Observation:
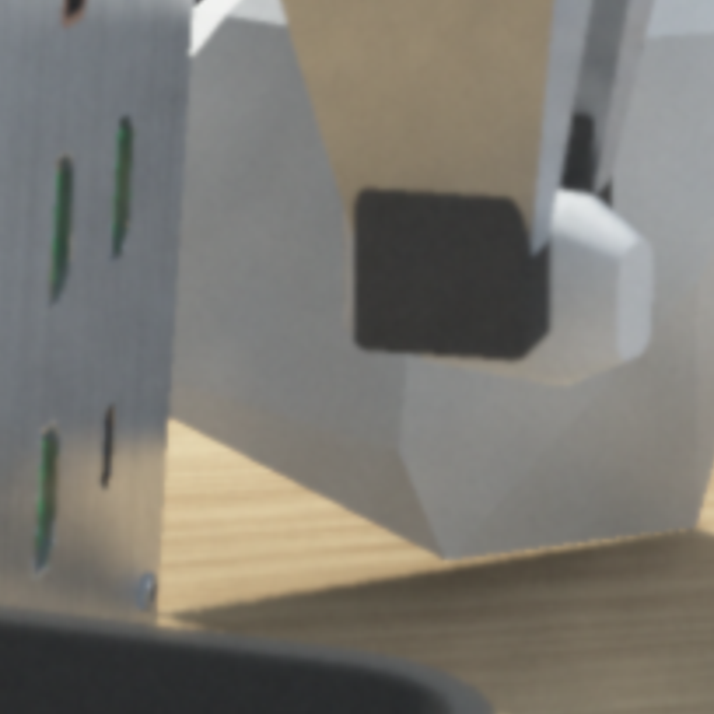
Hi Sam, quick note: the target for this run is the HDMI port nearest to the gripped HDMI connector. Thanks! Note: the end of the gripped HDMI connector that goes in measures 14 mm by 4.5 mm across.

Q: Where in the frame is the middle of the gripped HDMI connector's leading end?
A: [354, 254]

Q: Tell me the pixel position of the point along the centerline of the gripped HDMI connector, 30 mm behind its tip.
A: [634, 300]

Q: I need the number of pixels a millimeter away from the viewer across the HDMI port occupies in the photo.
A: 3.3

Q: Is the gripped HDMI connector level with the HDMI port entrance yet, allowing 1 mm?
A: no

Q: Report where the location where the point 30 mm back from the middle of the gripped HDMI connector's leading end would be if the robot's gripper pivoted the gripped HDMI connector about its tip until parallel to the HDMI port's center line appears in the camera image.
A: [665, 299]

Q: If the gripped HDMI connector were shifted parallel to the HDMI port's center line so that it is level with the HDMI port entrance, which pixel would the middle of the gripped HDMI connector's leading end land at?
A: [72, 213]

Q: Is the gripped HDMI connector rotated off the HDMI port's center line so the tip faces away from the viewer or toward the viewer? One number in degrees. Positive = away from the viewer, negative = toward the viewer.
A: 16

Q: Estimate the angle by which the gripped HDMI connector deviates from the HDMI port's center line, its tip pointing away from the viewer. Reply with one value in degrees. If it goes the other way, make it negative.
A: 16

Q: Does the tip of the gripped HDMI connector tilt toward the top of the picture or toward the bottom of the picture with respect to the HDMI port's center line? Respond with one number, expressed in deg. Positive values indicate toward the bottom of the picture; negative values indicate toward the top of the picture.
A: -1

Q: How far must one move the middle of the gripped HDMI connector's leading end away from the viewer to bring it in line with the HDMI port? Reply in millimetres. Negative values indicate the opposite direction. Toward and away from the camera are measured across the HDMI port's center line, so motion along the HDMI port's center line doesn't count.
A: -2

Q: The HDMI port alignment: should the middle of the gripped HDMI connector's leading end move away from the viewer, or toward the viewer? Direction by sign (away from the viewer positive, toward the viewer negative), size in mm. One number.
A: -2

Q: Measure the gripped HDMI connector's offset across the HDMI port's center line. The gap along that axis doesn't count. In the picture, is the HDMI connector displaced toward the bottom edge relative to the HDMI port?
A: No

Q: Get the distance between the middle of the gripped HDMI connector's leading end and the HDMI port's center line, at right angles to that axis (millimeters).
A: 3 mm
